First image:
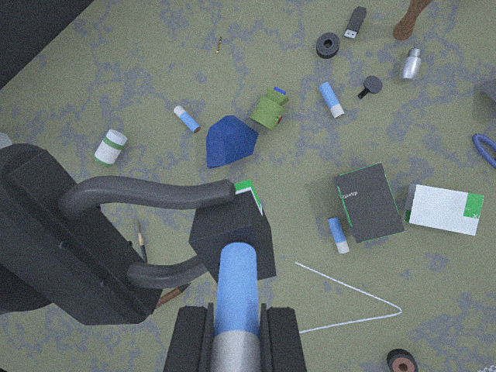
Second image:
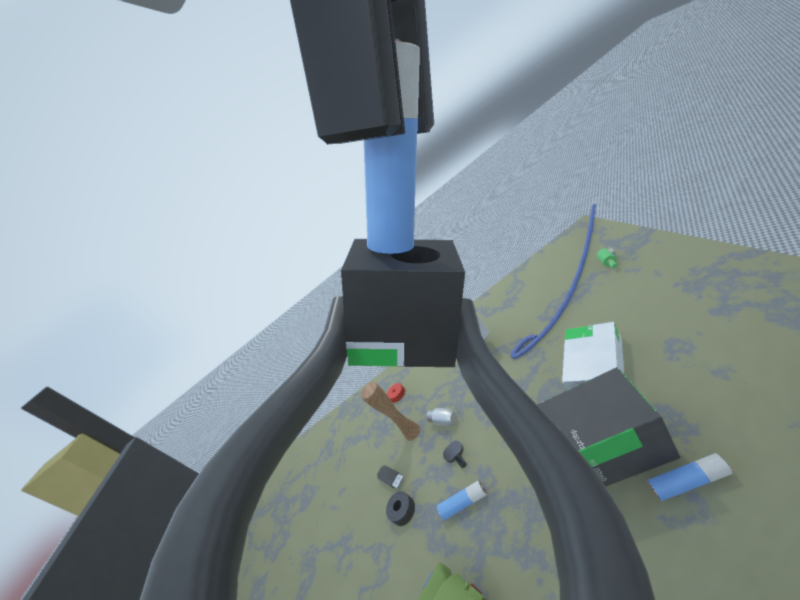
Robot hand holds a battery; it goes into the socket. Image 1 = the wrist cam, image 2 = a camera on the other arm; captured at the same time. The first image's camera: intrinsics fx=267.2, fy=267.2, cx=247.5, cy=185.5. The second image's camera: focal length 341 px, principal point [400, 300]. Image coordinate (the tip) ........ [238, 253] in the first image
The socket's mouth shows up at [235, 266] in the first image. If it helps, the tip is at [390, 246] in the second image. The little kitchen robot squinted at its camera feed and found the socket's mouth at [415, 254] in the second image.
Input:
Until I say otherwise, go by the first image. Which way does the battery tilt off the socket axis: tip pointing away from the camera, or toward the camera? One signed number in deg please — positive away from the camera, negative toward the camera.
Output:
0
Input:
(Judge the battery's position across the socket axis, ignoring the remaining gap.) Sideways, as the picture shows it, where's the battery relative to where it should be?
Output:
Too far right
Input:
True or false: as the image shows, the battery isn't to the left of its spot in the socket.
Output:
True
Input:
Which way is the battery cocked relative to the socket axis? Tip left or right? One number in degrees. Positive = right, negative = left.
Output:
0
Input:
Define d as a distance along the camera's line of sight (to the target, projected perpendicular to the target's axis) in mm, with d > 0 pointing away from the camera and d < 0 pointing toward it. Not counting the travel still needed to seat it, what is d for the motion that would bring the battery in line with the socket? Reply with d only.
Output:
9
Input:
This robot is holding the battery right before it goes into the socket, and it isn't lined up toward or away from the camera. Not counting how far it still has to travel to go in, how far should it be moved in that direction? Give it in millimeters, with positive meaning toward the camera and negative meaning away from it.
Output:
-9 mm
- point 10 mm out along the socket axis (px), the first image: [235, 286]
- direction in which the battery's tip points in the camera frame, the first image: [-0.01, -0.56, 0.83]
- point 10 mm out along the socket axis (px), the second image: [416, 220]
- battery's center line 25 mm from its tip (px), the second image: [390, 158]
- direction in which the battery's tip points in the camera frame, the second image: [-0.01, 0.88, 0.47]
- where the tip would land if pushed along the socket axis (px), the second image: [390, 249]
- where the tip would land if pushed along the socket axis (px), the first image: [238, 252]
